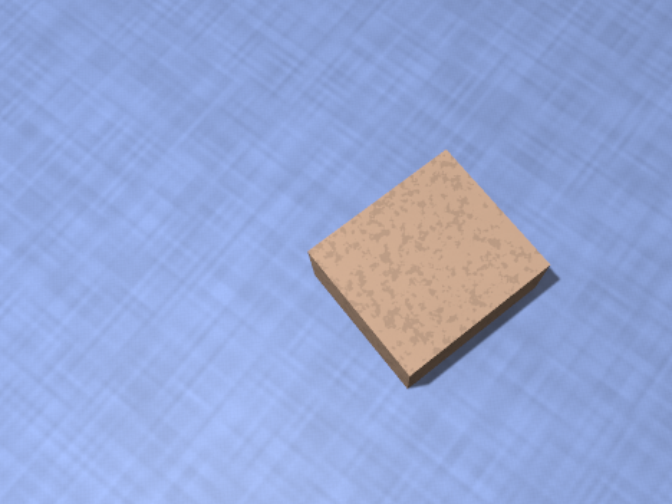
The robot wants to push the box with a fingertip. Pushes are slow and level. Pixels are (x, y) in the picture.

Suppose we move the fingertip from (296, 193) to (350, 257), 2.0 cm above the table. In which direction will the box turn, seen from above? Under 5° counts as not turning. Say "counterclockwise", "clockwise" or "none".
counterclockwise
